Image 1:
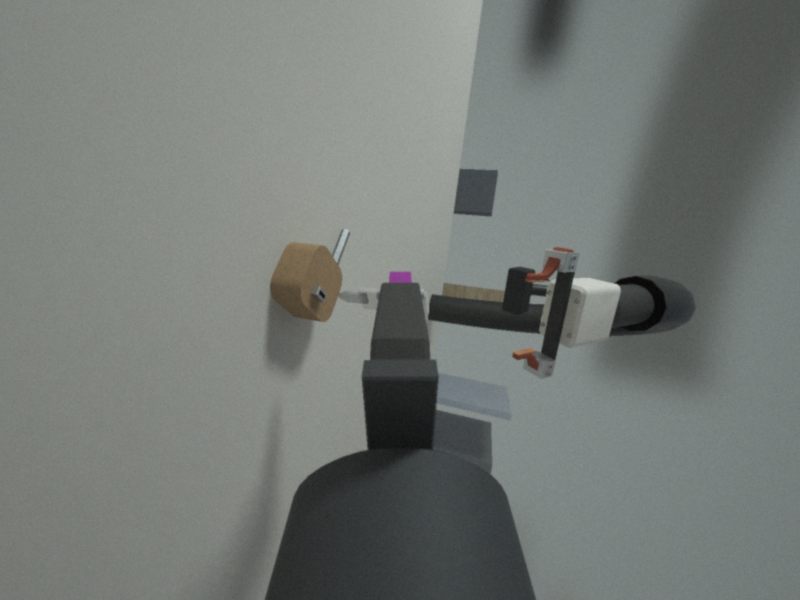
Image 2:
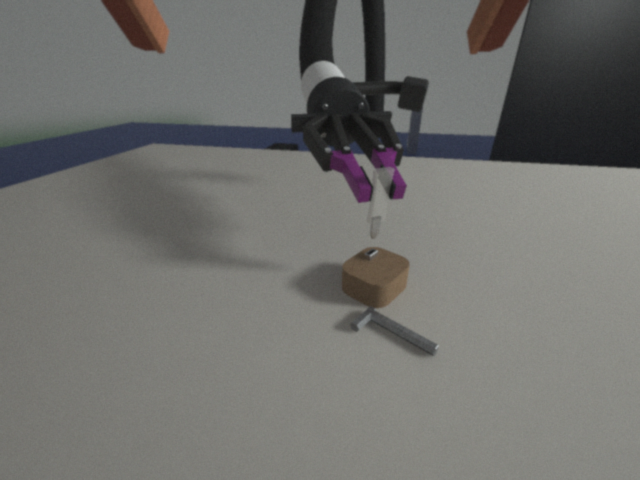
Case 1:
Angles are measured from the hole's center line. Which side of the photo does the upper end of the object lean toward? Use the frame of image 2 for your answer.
The right.
